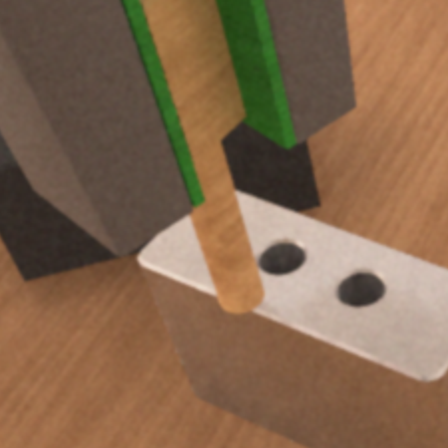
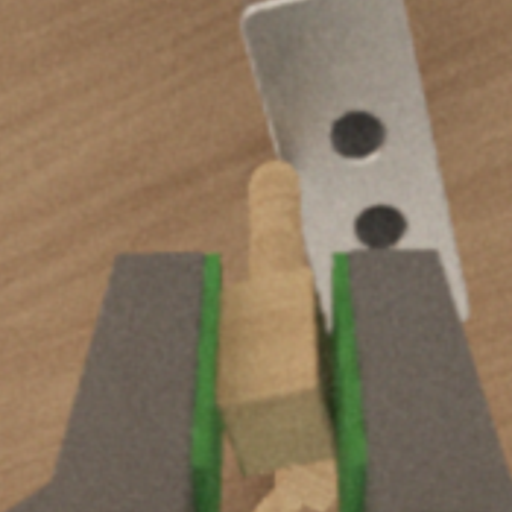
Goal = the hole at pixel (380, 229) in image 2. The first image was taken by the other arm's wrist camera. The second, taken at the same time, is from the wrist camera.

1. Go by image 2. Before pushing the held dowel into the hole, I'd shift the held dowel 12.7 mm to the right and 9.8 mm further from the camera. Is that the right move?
Yes. It's already straight, so go ahead.
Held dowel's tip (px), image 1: [242, 298]
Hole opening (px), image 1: [360, 287]
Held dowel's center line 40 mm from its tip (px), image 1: [161, 46]
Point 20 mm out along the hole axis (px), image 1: [340, 179]
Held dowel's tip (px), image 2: [275, 182]
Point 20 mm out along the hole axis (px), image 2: [392, 316]
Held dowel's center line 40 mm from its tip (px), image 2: [278, 375]
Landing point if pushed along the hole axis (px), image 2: [275, 171]
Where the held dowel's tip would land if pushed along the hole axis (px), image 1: [246, 311]
